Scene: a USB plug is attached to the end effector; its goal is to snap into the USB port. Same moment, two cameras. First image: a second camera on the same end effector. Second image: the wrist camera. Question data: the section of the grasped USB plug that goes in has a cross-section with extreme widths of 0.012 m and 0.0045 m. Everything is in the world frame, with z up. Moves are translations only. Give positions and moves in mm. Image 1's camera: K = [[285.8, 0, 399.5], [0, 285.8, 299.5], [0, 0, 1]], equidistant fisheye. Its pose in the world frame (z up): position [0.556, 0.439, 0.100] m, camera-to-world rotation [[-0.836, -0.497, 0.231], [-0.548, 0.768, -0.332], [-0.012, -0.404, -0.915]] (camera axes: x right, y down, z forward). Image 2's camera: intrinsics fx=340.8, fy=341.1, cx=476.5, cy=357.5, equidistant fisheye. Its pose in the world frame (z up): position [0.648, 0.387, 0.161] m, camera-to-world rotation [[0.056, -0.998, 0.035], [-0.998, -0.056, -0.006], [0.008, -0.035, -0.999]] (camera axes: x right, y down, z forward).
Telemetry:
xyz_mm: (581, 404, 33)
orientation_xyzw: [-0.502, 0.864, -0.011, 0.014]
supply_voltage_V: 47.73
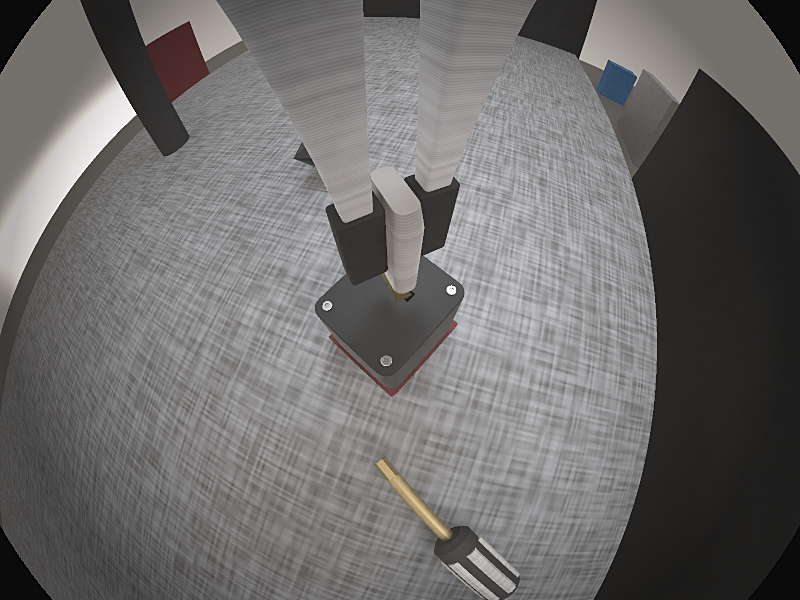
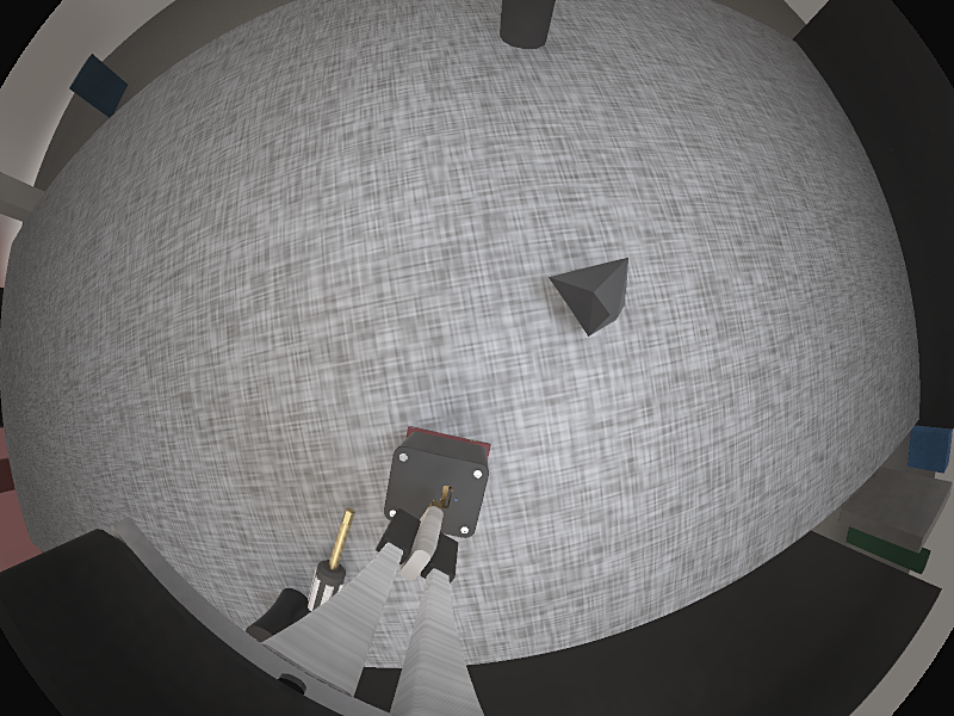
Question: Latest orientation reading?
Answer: [-0.502, 0.864, -0.011, 0.014]
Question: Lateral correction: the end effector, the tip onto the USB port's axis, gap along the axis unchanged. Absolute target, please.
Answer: (583, 398, 33)
